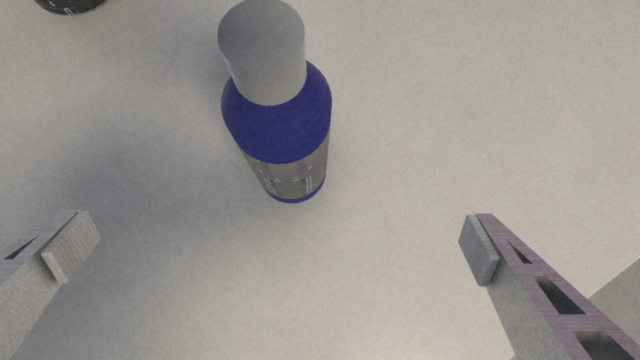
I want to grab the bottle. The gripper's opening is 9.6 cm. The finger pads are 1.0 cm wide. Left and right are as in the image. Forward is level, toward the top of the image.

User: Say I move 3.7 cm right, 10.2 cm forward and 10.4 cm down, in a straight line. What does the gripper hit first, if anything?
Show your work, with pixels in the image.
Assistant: Path of the gripper's tip: (279, 226) to (360, 88)
Height above the table: 15.1 cm to 4.7 cm
After 7.3 cm, a finger hits the bottle at (225, 122).
Answer: The bottle
